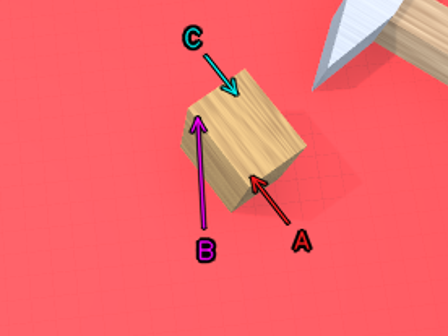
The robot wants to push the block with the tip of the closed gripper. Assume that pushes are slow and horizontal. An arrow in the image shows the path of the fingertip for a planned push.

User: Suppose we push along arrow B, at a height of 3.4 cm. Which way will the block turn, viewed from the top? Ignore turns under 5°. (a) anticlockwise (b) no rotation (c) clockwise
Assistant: c
